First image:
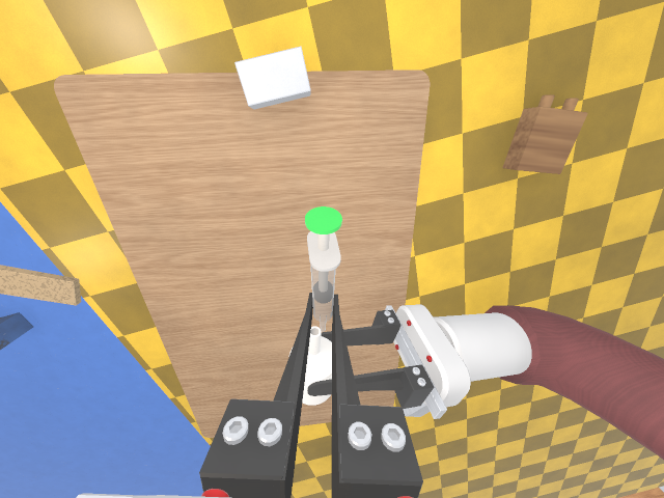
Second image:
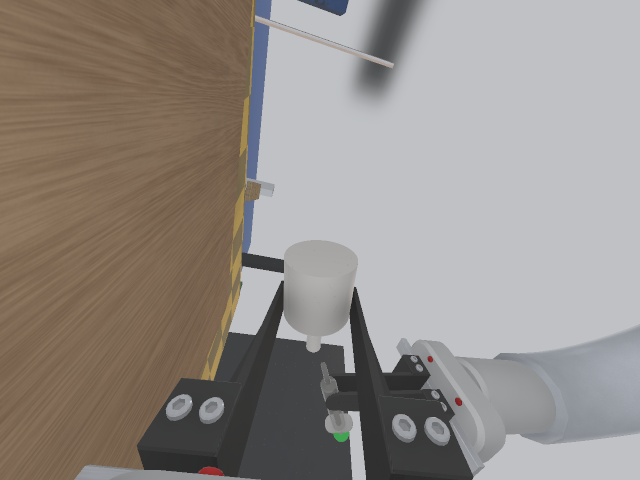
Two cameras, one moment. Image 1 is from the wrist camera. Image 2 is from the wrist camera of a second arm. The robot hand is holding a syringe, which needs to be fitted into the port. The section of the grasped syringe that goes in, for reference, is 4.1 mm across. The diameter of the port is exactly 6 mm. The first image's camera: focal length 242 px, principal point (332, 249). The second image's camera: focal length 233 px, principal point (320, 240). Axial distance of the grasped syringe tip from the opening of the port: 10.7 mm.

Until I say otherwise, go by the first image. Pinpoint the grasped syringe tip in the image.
(323, 329)

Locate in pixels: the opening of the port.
(314, 331)

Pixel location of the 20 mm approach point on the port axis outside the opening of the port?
(315, 311)

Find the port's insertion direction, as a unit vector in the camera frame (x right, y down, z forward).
[-0.06, 0.83, 0.56]

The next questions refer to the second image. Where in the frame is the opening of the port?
(313, 346)

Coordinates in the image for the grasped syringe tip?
(323, 364)

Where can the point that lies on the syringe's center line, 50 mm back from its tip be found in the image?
(334, 404)

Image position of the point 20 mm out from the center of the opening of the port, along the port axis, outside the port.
(311, 367)

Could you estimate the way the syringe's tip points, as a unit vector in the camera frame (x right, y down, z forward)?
[-0.17, -0.86, -0.49]

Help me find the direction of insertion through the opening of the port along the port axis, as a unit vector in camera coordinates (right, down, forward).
[0.07, -0.90, -0.43]

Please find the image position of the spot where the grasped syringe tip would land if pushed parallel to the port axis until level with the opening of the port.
(324, 352)

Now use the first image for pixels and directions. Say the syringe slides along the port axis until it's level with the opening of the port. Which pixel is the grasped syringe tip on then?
(322, 339)

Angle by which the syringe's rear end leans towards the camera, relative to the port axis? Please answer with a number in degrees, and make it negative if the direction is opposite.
+14

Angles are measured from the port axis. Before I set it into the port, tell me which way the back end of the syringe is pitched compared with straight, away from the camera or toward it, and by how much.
Toward the camera by 14°

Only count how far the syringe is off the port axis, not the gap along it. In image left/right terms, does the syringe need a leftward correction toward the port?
Yes

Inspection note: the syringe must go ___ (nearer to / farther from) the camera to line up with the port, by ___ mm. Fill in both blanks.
Farther from, 6 mm

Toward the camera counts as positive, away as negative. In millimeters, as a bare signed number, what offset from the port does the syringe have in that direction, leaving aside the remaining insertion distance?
6

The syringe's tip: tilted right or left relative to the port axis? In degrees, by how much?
right, 2 degrees

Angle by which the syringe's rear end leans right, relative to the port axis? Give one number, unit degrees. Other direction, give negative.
-2

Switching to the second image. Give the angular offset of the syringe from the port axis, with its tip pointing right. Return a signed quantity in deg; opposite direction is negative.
-13

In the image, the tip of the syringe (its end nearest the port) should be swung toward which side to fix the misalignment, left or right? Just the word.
right
